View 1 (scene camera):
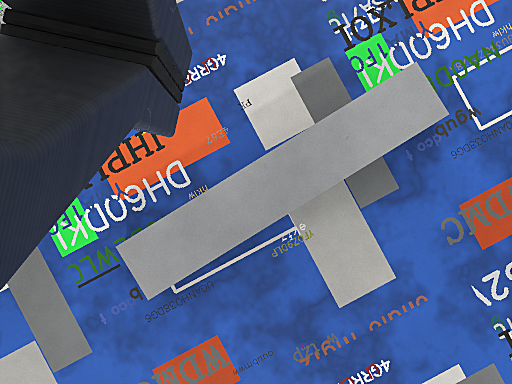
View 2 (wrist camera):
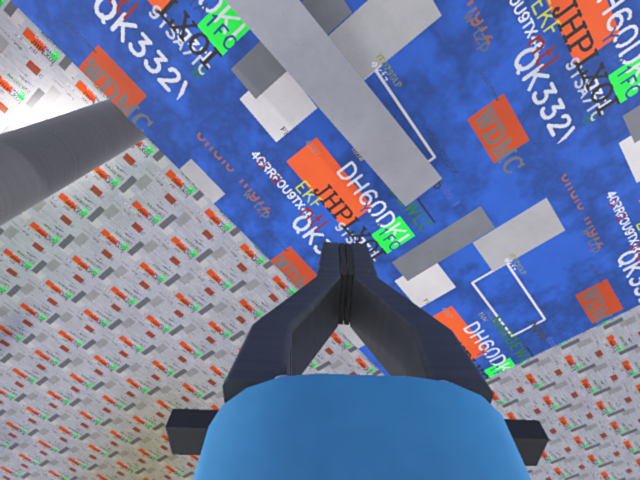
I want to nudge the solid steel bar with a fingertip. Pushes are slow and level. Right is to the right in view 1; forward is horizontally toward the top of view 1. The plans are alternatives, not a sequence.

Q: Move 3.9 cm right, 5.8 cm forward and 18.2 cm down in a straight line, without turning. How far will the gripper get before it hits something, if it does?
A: All the way

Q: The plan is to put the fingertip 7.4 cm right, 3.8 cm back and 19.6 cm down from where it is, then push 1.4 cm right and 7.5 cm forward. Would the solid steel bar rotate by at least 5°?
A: Yes.

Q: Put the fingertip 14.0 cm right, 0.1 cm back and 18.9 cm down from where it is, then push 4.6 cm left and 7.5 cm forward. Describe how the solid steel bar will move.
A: It slides, and turns counterclockwise by about 30° (seen from above).

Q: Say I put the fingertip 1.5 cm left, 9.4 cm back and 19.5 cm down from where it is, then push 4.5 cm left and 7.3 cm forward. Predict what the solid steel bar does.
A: It slides, and turns clockwise by about 30° (seen from above).

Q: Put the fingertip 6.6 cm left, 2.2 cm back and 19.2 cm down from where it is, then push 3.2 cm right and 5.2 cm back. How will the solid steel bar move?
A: It slides, and turns counterclockwise by about 20° (seen from above).

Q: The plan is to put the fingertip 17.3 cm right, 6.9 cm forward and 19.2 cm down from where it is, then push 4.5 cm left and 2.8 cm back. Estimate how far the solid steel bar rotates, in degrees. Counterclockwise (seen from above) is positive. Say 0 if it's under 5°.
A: 0

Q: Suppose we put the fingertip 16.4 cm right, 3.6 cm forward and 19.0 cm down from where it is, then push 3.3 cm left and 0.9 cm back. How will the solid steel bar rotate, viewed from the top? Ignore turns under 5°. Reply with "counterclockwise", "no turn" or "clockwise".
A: no turn

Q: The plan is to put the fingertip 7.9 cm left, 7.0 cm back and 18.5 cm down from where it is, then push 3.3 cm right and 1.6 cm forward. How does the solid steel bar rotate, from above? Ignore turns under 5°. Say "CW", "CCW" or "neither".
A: neither
